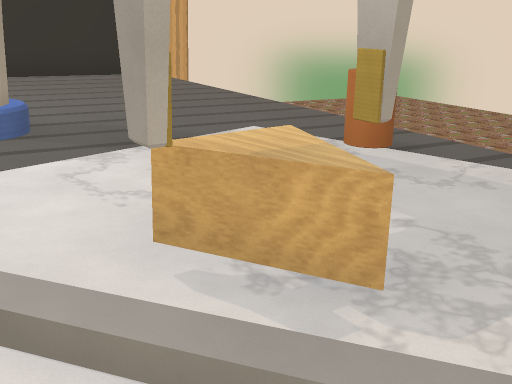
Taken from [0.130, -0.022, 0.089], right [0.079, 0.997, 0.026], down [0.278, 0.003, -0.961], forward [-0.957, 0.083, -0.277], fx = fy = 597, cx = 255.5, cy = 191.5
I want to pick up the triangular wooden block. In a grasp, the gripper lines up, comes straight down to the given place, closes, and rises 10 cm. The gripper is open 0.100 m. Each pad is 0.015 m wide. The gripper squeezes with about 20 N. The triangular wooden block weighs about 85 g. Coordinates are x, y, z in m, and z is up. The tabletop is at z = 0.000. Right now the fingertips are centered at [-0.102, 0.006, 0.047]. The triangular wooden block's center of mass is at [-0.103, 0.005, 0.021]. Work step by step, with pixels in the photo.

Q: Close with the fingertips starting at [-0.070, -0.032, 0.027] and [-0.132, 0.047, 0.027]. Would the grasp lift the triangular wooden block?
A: Open fingertips: [176, 202] and [356, 163]
Their height above the table: 0.027 m
Way in: clear.
The fingers overlap it by 0.014 m from their tips.
Width at the pads: 0.054 m
Once gripped, the pads press on it about 25° from head-on.
Weight: about 85 g
Center of mass: [271, 194], 0.003 m horizontally from the middle of where it's gripped
The pads can hold that.
Answer: Yes
